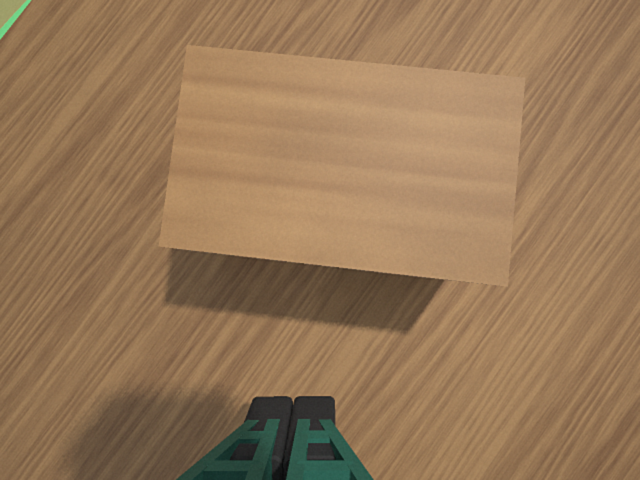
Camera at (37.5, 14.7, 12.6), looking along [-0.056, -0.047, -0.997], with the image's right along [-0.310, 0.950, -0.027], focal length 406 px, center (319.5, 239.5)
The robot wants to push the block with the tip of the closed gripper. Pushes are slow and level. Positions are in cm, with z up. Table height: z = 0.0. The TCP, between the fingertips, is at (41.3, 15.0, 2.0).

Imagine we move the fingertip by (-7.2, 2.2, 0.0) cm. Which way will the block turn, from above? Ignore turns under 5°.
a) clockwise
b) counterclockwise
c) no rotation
b

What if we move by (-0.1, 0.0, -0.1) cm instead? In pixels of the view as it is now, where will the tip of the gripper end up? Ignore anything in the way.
(295, 411)

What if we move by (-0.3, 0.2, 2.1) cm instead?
(296, 438)

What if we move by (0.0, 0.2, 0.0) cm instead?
(299, 417)

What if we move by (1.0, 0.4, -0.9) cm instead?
(298, 445)
